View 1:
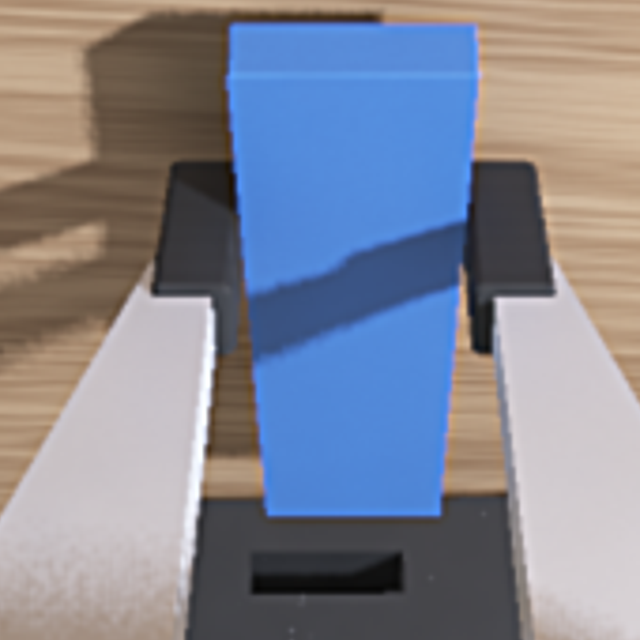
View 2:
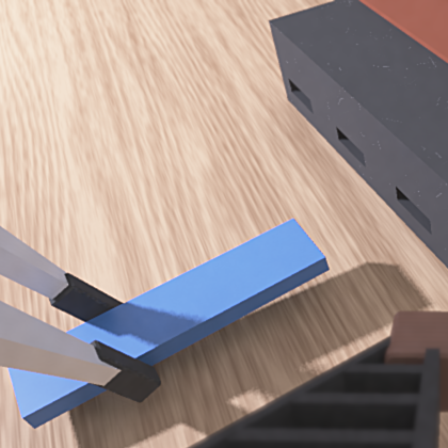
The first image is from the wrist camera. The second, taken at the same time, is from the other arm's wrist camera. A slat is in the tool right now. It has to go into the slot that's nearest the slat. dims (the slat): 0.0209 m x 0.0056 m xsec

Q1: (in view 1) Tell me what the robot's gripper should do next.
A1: Tilt the slat's tail end 2.1° to the right and 3.3° toward the viewer, pivoting on its tip. Move the slat 2.6 mm to the left and 1.8 mm away from the viewer. Then push it straight in.
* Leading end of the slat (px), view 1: (353, 493)
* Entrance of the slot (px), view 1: (327, 572)
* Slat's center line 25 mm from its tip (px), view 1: (353, 395)
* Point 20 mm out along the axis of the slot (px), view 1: (330, 519)
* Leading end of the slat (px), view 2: (311, 243)
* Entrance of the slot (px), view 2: (413, 209)
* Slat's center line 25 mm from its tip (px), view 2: (235, 283)
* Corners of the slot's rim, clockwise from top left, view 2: (395, 185), (430, 220), (431, 235), (397, 200)
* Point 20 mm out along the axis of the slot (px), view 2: (357, 234)
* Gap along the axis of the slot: 34.0 mm
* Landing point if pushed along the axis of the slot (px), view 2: (408, 200)
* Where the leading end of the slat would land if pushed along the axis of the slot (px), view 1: (345, 587)
